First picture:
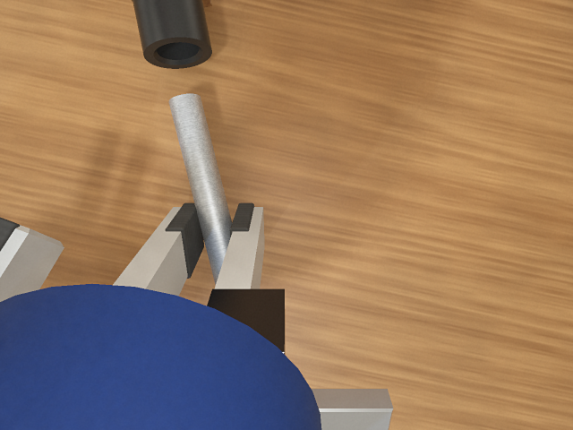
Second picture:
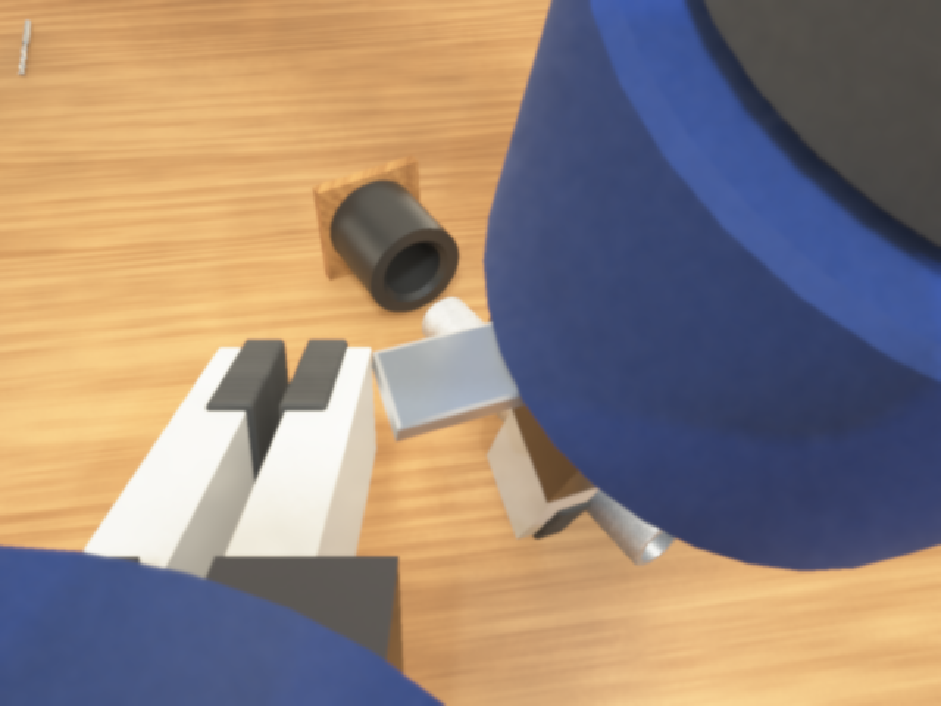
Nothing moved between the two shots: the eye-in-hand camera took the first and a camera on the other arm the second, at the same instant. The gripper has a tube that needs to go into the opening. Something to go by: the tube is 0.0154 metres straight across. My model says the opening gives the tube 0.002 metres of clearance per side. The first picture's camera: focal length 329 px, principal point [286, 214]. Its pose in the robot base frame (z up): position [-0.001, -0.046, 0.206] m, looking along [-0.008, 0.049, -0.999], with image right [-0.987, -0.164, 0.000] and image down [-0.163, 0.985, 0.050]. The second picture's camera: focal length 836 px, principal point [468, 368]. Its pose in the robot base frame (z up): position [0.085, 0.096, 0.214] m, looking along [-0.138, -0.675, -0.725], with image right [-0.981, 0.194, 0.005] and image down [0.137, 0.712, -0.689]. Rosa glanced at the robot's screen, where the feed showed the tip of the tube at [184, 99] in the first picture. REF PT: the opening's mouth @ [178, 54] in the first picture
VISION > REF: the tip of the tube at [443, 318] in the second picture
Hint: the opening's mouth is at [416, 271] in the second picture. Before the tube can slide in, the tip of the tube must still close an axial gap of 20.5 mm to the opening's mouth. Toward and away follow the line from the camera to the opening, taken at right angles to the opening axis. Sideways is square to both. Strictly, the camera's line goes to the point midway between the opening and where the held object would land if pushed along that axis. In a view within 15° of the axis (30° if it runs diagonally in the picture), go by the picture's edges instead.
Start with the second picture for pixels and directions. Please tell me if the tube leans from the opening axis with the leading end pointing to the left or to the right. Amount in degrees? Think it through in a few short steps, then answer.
Leading end at [443, 318]
50 mm back along its center line: [545, 425]
If it were straight, that would be at [537, 429]
The difference has a component of 9.2 px to the right
At about 3.76 px/mm, that's 9.2 / 3.76 = 2.4 mm
Its rear end leans asin(2.4 / 50) = 3° that way, so its leading end points to the left
Answer: 3° left

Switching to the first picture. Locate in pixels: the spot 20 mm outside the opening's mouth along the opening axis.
[187, 96]

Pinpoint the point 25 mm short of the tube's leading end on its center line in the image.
[197, 150]

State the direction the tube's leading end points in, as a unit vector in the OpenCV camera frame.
[-0.24, -0.97, -0.05]

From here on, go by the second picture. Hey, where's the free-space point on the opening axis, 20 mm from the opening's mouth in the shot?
[448, 309]

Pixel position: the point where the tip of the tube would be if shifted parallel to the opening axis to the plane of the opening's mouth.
[410, 280]

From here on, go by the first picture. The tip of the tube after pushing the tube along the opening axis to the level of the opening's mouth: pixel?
[176, 57]
